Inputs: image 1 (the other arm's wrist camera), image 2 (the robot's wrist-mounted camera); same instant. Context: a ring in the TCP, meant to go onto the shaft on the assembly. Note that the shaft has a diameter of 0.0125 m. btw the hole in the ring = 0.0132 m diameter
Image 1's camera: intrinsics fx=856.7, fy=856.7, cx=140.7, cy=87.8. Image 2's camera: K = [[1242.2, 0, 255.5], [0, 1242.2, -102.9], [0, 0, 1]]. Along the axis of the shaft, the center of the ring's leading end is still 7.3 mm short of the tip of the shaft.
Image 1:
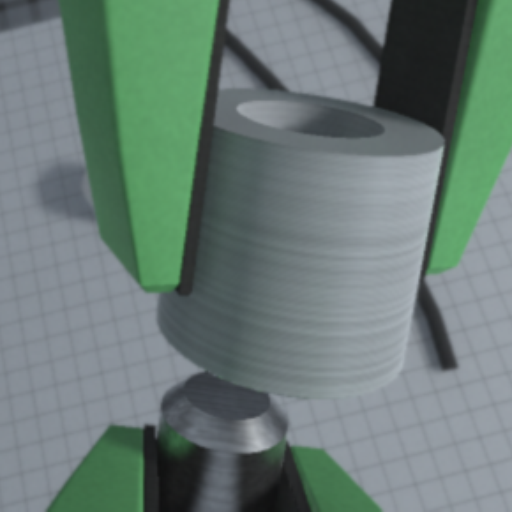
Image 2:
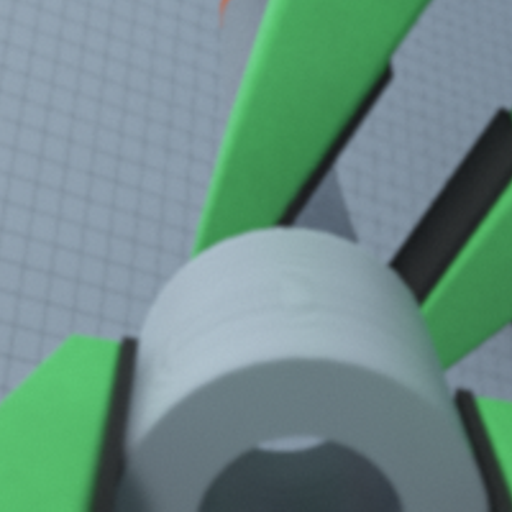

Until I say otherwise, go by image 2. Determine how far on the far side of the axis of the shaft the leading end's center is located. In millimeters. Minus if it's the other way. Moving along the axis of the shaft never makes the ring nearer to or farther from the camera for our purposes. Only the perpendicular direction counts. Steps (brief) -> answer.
Image 2: leading end at (285, 370), shaft at (315, 356)
Image 1: leading end at (277, 332), shaft at (226, 394)
Let g be the gap along the axis, d the offset away from image 2's camera, and s the offset to the right in image 2
s ≈ -2.6 mm
In image 2 it looks 0.6 mm out along the axis: 0.44 g + 0.9 d + 0.02 s = 0.6
In image 1 it looks 6.3 mm out along the axis: 0.86 g + 0.34 d - 0.39 s = 6.3
Solving: g = 7.3 mm, d = -2.8 mm
Final answer: -2.8

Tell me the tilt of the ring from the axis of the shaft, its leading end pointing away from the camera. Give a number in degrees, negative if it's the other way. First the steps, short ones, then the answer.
If it were straight, the ring would be seen about 27° from end-on
It's seen about 27° from end-on
Its tail end leans 27 - 27 = 0°
Final answer: 0

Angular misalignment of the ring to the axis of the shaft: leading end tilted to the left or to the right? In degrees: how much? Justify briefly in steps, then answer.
Leading end at (285, 370)
10 mm back along its center line: (291, 440)
If it were straight, that would be at (293, 439)
The difference has a component of 2.2 px to the left
At about 14.33 px/mm, that's 2.2 / 14.33 = 0.2 mm
Its tail end leans asin(0.2 / 10) = 1° that way, so its leading end points to the right
Final answer: 1° right
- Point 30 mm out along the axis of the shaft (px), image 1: (268, 95)
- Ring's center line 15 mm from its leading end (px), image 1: (300, 181)
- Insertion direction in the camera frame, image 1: [-0.10, 0.97, 0.22]
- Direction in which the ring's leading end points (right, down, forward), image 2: [-0.02, -0.11, 0.99]
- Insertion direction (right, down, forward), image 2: [-0.04, -0.10, 0.99]
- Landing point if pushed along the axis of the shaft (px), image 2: (279, 329)
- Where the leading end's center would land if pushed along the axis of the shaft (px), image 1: (266, 400)

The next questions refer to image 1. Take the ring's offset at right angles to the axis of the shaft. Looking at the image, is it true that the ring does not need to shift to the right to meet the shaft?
Yes

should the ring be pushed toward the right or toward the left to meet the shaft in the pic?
toward the left
